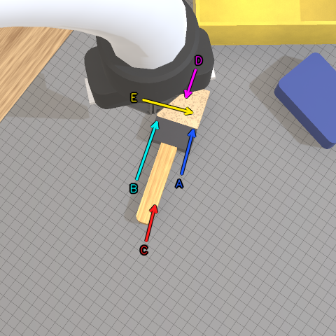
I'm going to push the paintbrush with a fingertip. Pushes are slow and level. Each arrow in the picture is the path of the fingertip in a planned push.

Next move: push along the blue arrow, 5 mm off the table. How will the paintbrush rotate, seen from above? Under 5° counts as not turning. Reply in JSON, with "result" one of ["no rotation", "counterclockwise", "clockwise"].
{"result": "counterclockwise"}
